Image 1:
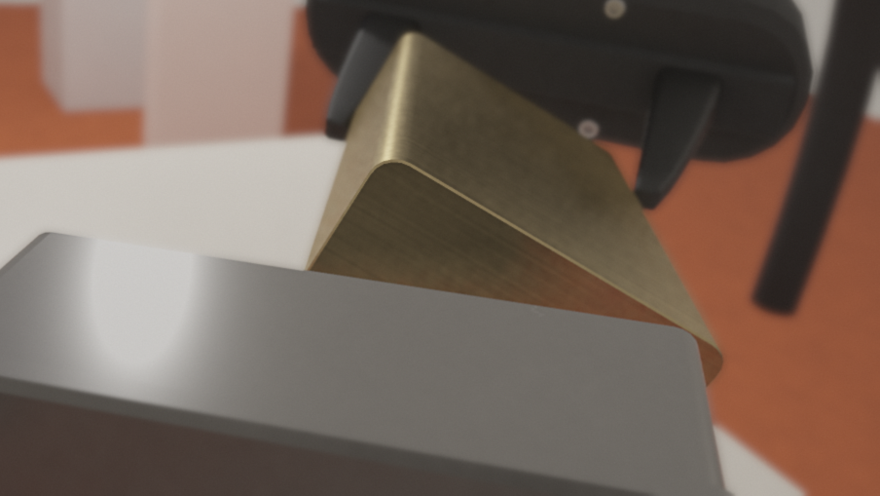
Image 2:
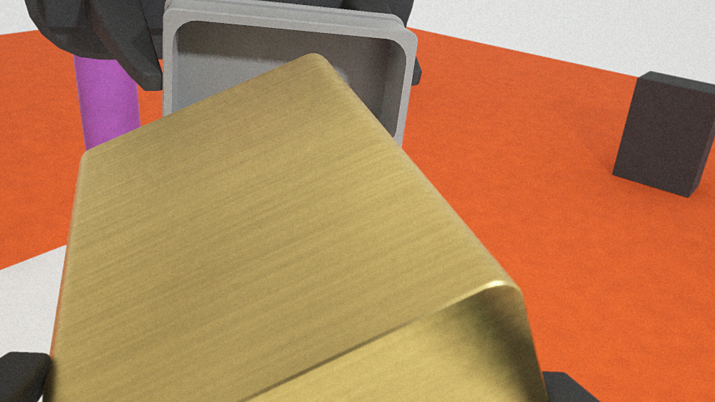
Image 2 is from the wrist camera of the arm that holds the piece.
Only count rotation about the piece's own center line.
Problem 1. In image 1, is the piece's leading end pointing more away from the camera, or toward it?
toward
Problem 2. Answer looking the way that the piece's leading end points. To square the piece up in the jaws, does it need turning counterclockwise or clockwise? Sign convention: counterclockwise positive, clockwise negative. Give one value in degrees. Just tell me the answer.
-24
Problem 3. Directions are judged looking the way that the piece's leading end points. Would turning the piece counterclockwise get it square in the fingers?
no
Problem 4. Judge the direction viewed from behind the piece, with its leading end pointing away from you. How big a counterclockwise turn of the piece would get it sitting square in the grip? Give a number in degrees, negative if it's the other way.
-24
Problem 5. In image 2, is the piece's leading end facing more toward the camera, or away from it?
away
